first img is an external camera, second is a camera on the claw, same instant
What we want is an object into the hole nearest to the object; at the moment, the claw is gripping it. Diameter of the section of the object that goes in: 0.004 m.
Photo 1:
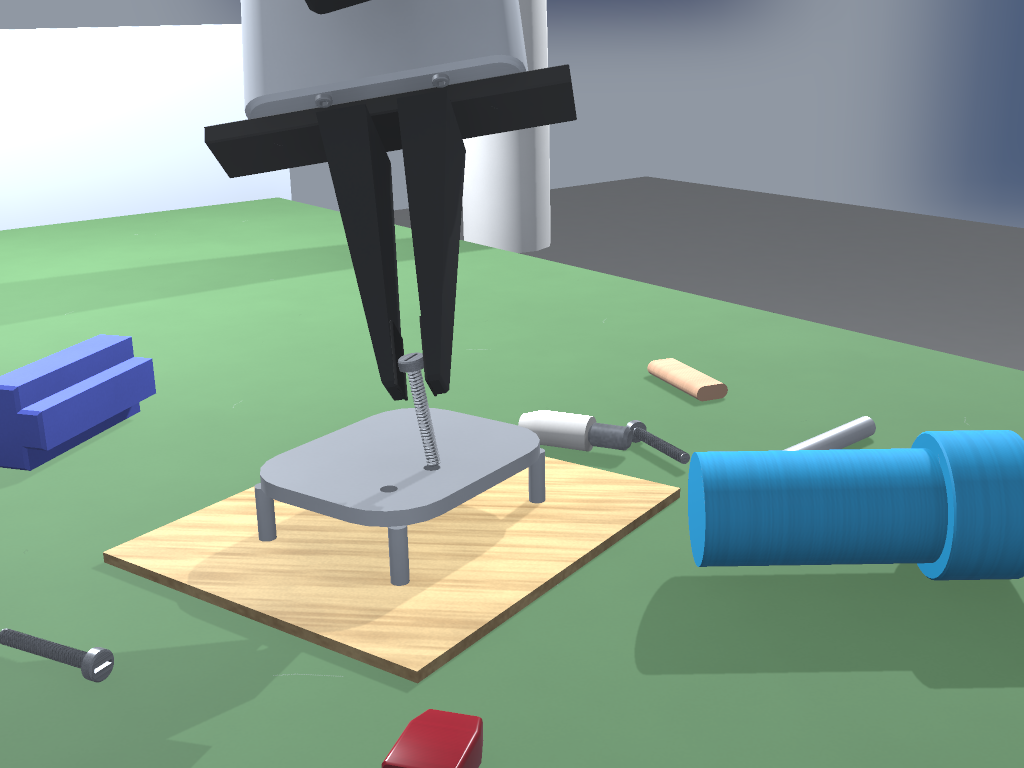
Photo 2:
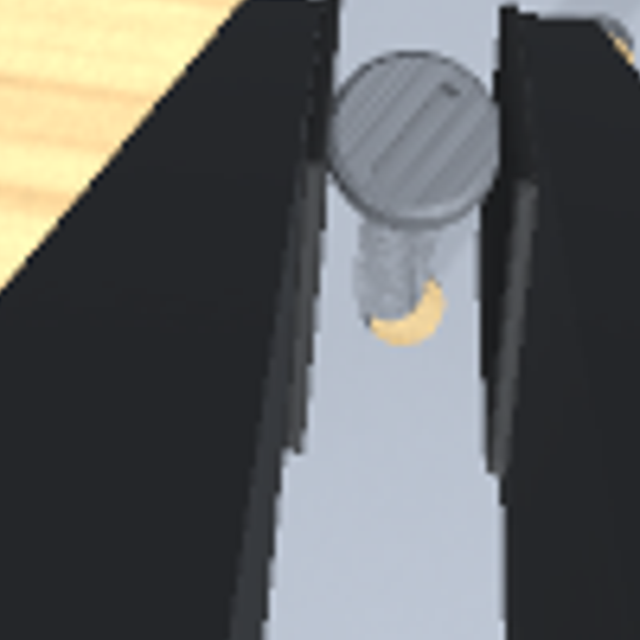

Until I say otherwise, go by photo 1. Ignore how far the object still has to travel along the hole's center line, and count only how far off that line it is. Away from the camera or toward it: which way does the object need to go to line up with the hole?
away
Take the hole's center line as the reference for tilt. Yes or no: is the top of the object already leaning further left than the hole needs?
yes
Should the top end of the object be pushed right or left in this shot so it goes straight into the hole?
Right.
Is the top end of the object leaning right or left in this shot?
Left.
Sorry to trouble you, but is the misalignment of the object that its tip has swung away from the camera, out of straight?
Yes
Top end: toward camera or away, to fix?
away
